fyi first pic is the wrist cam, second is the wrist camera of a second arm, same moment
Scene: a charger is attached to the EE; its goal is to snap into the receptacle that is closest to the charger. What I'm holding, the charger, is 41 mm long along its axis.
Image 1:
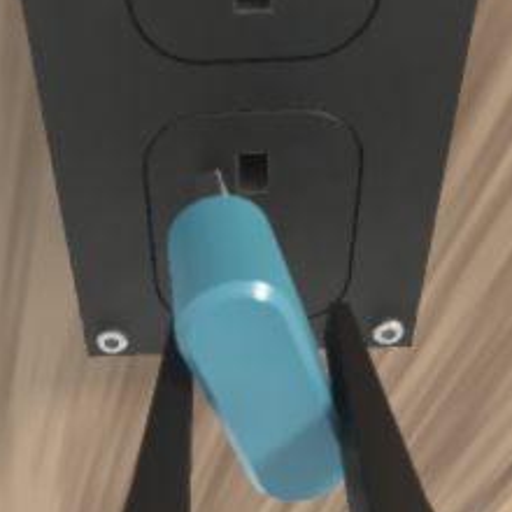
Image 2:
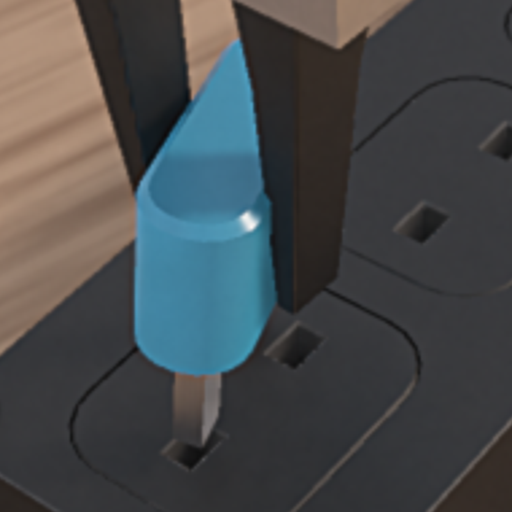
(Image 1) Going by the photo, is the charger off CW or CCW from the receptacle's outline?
It's off 19° CCW.
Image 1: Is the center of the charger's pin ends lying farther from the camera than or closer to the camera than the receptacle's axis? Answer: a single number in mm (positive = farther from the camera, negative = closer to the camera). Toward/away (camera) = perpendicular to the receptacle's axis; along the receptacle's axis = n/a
0.4
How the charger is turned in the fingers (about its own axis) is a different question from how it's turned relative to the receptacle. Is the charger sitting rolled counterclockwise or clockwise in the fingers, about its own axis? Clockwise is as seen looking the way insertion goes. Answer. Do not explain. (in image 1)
Counterclockwise
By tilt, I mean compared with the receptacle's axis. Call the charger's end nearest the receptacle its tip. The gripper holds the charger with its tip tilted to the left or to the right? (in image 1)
The tip is tilted to the left.
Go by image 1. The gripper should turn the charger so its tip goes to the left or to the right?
So the tip goes to the right.
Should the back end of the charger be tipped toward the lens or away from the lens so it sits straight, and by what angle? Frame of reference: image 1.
Away from the lens, 5°
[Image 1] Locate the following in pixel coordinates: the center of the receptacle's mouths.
(252, 228)
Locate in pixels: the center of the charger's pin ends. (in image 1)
(235, 241)
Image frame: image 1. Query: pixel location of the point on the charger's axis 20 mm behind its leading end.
(250, 310)
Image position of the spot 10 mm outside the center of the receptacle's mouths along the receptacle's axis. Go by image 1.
(256, 264)
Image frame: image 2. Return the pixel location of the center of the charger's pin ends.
(224, 373)
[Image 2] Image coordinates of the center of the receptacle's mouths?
(246, 393)
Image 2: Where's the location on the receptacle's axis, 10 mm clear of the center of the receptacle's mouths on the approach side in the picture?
(242, 341)
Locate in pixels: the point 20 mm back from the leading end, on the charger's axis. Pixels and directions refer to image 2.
(232, 260)
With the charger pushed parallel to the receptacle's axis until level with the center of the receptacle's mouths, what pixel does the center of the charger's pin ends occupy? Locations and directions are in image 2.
(225, 386)
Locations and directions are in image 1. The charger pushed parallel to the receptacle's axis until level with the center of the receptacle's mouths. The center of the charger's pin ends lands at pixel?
(234, 232)
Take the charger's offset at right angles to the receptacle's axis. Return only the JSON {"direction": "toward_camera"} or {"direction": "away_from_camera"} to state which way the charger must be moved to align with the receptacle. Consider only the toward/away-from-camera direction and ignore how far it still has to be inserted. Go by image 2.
{"direction": "toward_camera"}
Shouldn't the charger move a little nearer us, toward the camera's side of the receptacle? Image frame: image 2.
Yes
